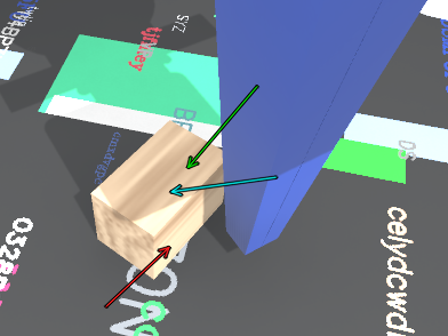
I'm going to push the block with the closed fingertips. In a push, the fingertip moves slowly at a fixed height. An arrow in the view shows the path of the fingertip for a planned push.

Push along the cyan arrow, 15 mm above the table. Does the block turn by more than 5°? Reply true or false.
true
